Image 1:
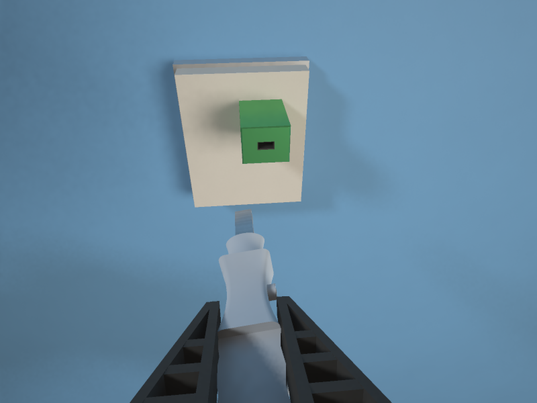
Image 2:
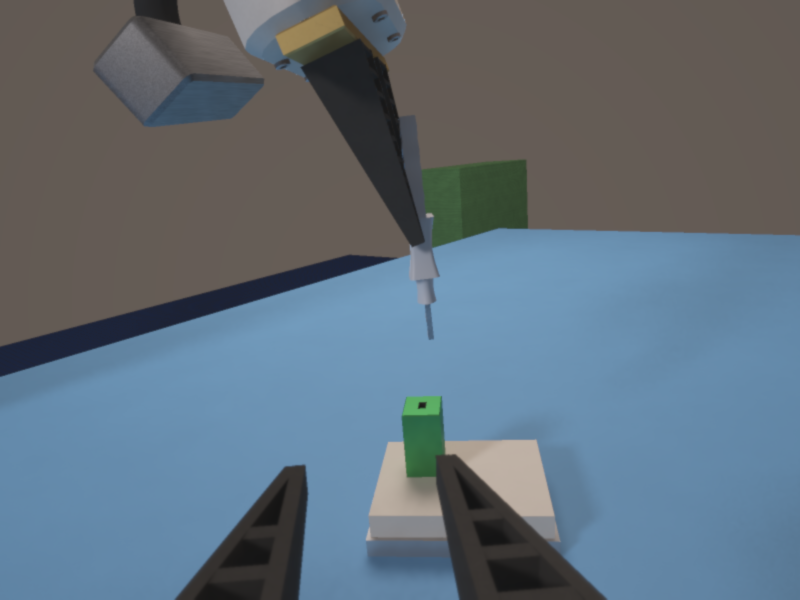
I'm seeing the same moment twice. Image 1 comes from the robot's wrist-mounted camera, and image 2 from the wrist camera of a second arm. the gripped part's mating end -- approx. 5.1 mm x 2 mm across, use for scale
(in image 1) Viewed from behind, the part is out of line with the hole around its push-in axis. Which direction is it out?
Counterclockwise

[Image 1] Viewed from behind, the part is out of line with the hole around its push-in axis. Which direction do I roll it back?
Clockwise

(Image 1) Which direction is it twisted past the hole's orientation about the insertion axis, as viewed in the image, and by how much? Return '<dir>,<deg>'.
counterclockwise,8

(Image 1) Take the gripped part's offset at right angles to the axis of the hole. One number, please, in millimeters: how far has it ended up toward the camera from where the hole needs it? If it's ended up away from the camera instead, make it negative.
-5 mm

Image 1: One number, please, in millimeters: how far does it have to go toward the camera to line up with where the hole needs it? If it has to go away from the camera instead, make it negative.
+5 mm

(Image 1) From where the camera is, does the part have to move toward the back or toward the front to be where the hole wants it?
front

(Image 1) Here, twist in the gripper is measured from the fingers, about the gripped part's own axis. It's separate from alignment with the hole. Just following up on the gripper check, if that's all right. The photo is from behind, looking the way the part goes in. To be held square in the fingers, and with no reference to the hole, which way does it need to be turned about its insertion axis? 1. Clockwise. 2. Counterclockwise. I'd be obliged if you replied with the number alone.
1

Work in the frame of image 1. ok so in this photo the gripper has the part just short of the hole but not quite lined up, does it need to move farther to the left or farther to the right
farther to the right

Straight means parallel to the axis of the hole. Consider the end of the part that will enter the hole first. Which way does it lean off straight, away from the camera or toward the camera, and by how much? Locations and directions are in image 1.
Away from the camera, 2°

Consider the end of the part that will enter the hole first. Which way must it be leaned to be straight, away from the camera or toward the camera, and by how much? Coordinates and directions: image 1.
Toward the camera, 2°
